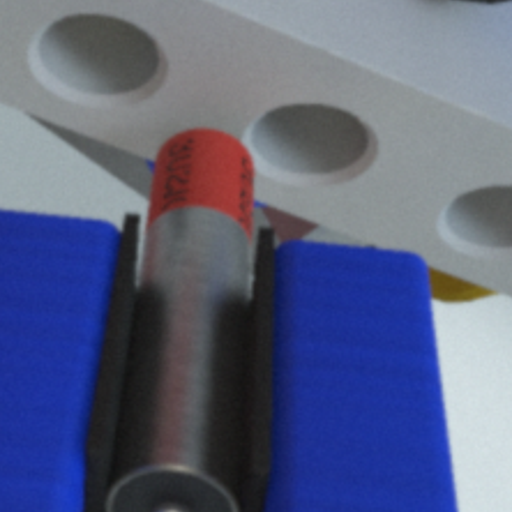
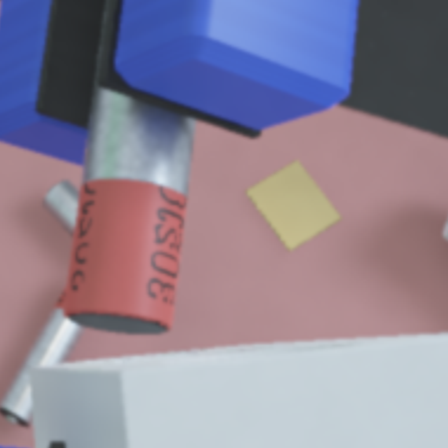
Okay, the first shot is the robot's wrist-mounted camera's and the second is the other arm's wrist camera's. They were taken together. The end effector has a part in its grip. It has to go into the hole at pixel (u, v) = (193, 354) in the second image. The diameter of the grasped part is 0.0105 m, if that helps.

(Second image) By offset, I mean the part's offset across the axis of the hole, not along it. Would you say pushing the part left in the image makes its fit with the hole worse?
Yes
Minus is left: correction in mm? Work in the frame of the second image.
6.7 mm
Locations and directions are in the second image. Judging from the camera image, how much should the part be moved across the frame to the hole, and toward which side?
6.7 mm toward the right
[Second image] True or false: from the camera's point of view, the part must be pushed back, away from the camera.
False
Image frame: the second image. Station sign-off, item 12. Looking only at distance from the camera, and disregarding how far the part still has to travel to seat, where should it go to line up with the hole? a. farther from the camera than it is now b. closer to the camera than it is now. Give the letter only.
b
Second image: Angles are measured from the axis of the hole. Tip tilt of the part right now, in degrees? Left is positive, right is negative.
+13°
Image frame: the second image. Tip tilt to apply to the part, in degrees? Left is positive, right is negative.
-13°
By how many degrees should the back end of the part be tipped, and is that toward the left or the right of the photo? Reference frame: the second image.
13°, toward the left.
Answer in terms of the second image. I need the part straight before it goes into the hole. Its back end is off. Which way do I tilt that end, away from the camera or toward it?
Toward the camera.
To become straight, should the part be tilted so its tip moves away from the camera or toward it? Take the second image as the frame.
It should be tilted so its tip moves away from the camera.
